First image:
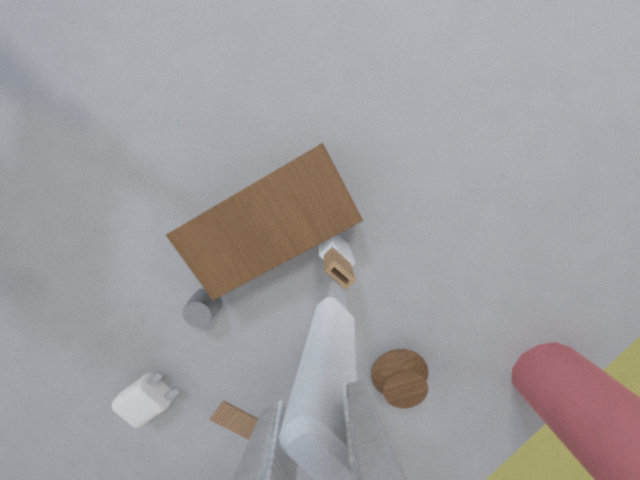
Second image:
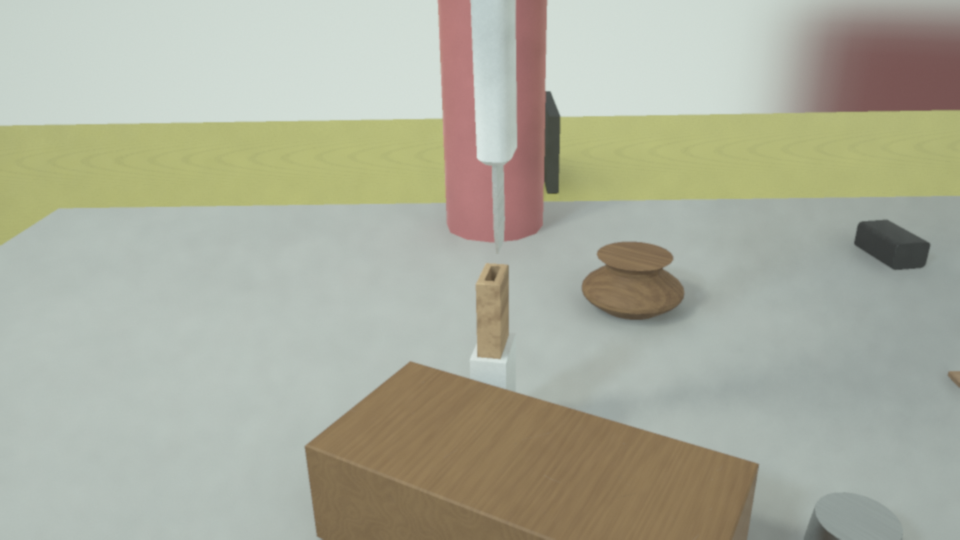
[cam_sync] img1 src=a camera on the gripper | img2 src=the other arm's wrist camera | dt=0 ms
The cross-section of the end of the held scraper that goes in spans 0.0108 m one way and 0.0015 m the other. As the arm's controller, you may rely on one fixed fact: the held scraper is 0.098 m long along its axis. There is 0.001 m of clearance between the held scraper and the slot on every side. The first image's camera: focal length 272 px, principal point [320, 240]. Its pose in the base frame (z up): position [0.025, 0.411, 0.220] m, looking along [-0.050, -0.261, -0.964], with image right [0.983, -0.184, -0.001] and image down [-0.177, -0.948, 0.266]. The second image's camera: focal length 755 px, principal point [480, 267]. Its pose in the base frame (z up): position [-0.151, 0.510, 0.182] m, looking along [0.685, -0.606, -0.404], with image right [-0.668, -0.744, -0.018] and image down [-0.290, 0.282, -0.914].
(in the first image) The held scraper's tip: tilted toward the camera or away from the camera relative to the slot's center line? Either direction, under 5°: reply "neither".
away

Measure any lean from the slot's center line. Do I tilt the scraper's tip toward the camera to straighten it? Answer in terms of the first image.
Yes.

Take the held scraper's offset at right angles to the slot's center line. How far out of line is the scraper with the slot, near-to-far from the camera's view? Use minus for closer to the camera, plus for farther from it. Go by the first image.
+2 mm

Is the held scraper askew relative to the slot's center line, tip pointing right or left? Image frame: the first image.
right

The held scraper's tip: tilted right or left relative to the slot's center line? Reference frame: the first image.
right

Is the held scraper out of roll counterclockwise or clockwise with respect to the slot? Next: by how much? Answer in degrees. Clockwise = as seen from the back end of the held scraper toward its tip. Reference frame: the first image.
2° clockwise

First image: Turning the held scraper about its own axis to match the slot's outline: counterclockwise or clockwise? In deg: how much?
2° counterclockwise

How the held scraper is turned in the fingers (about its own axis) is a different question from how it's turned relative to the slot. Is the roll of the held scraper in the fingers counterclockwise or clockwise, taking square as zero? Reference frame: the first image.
counterclockwise

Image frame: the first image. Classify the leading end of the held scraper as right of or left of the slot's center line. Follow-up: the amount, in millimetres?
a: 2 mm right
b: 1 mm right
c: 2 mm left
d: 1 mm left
c
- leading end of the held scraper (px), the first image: [338, 286]
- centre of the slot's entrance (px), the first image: [340, 276]
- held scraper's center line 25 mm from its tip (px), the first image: [336, 305]
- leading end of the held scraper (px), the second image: [499, 247]
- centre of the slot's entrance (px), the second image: [492, 273]
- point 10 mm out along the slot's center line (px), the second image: [492, 246]
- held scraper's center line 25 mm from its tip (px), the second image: [498, 180]
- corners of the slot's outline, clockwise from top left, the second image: [491, 265], [500, 266], [494, 281], [484, 280]
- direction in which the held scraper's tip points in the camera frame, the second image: [0.04, 0.85, 0.53]
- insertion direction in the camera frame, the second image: [0.02, 0.91, 0.40]
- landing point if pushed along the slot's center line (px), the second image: [500, 273]
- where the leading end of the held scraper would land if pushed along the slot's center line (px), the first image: [337, 279]

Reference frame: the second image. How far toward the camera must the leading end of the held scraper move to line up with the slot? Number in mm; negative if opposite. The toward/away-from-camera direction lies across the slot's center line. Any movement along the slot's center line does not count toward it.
0
